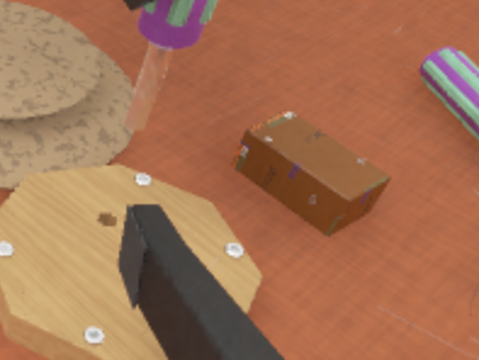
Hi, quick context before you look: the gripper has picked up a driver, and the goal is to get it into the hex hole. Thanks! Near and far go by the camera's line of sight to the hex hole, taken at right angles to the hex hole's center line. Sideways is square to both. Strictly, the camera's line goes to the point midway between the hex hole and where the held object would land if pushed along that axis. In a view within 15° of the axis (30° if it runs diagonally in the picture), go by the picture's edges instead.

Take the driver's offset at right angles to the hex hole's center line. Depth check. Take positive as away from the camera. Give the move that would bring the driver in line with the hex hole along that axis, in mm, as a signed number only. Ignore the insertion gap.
+3.0
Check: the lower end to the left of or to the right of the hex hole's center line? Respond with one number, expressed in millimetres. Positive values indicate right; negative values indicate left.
-0.5
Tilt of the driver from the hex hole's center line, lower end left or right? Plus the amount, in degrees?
2 degrees left
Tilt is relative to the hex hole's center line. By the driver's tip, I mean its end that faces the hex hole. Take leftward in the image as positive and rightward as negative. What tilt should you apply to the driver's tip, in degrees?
-2°
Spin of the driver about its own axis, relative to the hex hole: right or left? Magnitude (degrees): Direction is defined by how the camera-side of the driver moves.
Hard to tell from this view: somewhere between 30 degrees left and 12 degrees right. I'd look again from closer, or from another side.
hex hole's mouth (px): (107, 219)
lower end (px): (134, 124)
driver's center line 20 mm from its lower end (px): (154, 69)
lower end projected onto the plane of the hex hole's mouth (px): (104, 224)
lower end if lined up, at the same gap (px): (138, 119)
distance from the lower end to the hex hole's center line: 3.0 mm
